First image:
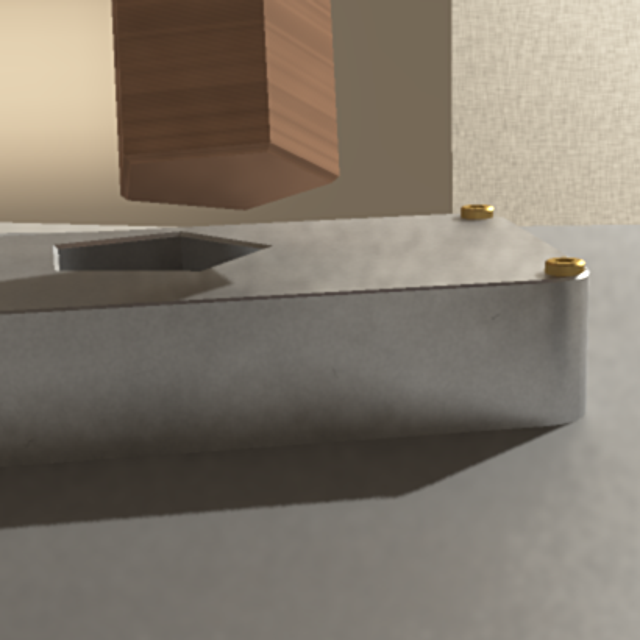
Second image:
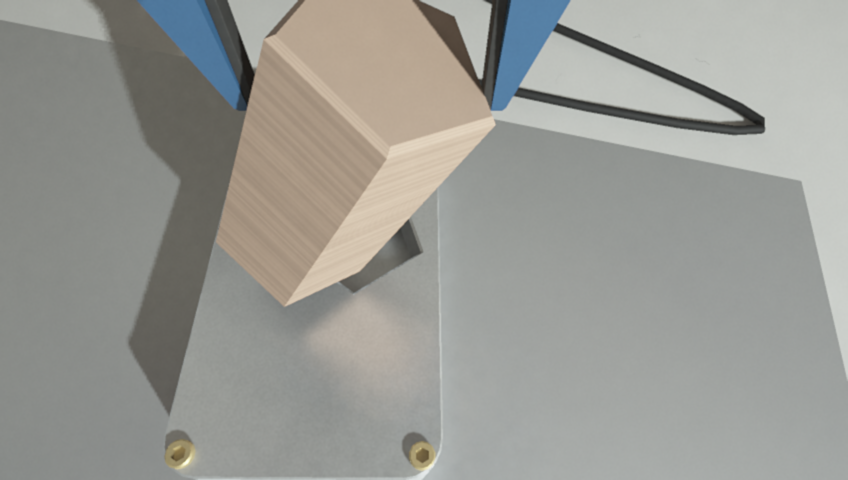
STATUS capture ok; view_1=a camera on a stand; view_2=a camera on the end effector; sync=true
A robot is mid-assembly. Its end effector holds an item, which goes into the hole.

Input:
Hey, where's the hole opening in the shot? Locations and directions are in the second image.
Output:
[358, 231]
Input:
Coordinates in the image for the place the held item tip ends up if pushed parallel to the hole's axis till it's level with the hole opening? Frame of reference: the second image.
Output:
[302, 261]
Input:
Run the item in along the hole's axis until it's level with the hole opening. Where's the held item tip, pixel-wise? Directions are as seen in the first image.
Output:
[225, 265]
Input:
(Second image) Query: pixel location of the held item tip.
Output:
[294, 238]
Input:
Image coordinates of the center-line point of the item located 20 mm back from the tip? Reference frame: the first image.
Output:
[215, 69]
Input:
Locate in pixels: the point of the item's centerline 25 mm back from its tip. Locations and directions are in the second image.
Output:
[317, 196]
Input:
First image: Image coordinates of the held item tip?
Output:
[221, 183]
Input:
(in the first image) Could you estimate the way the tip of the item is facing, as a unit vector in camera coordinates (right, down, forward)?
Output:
[0.05, 1.00, -0.04]
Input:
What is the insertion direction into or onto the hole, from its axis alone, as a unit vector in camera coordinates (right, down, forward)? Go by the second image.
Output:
[-0.05, 0.50, 0.86]
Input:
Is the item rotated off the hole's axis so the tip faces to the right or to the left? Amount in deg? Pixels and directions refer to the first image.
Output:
1 degree left
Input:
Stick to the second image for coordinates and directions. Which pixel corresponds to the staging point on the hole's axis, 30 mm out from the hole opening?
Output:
[351, 174]
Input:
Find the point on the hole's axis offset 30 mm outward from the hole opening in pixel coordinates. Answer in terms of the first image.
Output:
[141, 82]
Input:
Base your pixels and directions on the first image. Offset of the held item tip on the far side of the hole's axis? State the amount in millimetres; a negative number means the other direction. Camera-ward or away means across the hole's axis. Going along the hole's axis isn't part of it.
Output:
-16
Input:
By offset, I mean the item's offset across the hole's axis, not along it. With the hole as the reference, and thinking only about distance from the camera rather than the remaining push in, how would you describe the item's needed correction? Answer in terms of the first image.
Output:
Further from the camera
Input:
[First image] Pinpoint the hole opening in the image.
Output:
[153, 251]
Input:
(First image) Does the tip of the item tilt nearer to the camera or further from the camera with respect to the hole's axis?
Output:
Nearer
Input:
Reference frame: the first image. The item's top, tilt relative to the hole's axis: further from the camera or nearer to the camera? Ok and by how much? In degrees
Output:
23 degrees further
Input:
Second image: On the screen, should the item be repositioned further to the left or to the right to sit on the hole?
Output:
It should be repositioned further to the right.
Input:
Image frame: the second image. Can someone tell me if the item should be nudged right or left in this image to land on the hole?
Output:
It should be nudged right.
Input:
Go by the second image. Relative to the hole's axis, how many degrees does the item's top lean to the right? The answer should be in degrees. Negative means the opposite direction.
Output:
+21
